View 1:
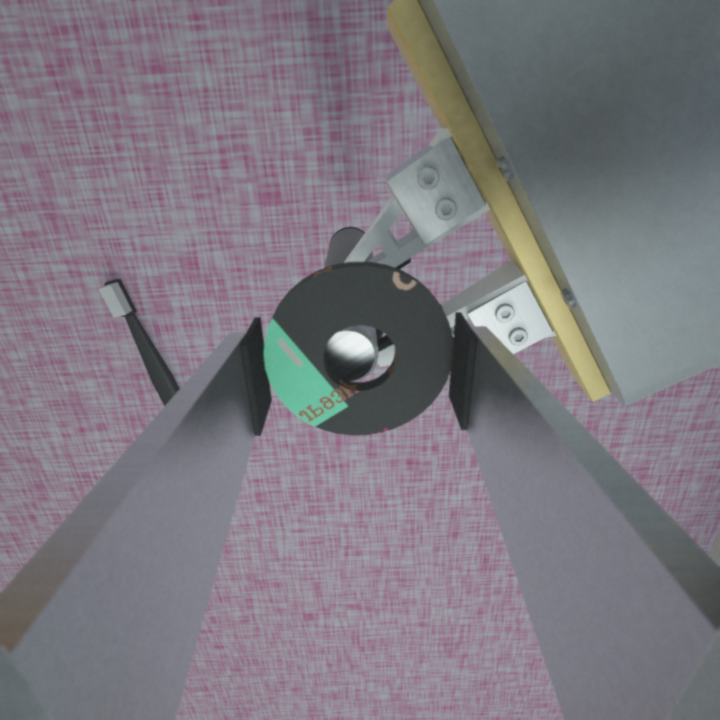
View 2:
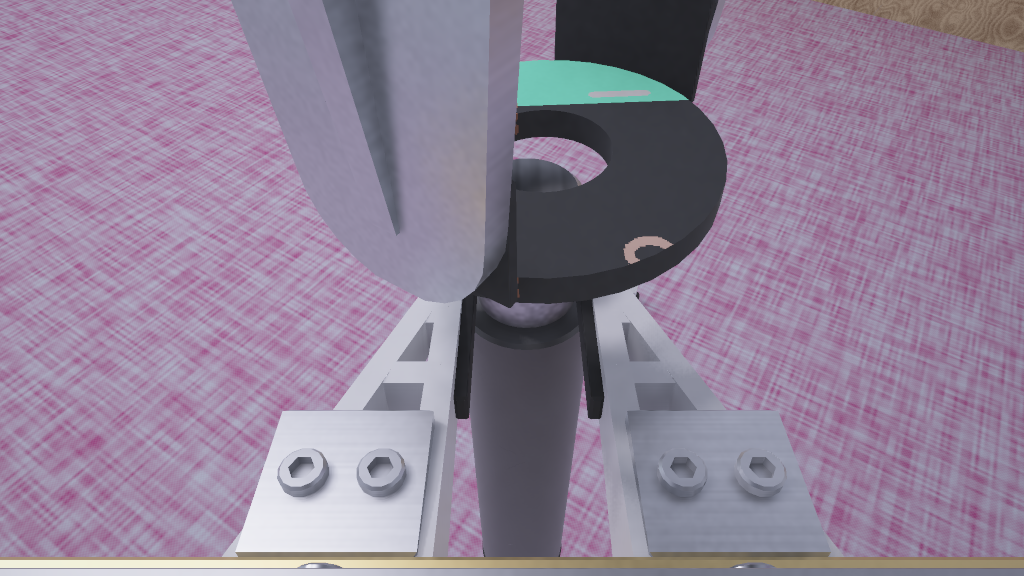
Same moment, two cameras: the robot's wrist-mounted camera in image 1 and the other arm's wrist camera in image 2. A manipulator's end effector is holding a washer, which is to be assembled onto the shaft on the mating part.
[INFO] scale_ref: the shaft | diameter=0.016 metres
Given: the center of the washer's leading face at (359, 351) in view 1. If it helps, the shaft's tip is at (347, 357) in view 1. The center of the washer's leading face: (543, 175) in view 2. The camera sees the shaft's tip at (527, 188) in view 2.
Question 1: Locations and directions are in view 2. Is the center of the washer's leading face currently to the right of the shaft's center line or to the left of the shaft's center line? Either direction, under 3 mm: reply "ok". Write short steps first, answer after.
Leading end at (543, 175), shaft at (527, 188)
Gap along the axis ≈ 5.8 mm
Pushed straight on, it lands at (541, 211)
Its miss has a component of 14.6 px right
Scale that way ≈ 7.39 px/mm
Offset = 14.6 / 7.39 = 2.0 mm
=> ok
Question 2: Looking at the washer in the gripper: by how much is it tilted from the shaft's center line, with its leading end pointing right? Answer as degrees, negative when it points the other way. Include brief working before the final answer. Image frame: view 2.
Leading end at (543, 175)
10 mm back along its center line: (542, 104)
If it were straight, that would be at (545, 104)
The difference has a component of 3.6 px left
At about 8.76 px/mm, that's 3.6 / 8.76 = 0.4 mm
Its back end leans asin(0.4 / 10) = 2° that way, so its leading end points right
=> 2
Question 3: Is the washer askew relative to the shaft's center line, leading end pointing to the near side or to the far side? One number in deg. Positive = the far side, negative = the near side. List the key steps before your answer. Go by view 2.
If it were straight, the washer would be seen about 53° from end-on
It's seen about 52° from end-on
Its back end leans 53 - 52 = 1° to the near side, so its leading end points to the far side
=> 1
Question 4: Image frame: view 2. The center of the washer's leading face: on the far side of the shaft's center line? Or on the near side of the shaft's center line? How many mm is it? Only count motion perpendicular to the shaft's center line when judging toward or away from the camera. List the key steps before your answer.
View 2: leading end at (543, 175), shaft at (527, 188)
View 1: leading end at (359, 351), shaft at (347, 357)
Let g be the gap along the axis, d the offset away from view 2's camera, and s the offset to the right in view 2
s ≈ 2.0 mm
In view 2 it looks 1.6 mm out along the axis: 0.79 g + 0.61 d - 0.01 s = 1.6
In view 1 it looks 2.8 mm across the axis (right is positive): -0.82 d - 0.57 s = 2.8
Solving: g = 5.8 mm, d = -4.8 mm
=> Near side, 4.8 mm
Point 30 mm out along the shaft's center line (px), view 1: (344, 425)
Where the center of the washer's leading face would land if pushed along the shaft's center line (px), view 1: (359, 341)
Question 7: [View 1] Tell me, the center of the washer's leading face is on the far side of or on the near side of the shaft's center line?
Near side
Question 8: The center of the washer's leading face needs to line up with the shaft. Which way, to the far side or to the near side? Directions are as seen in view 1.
Far side
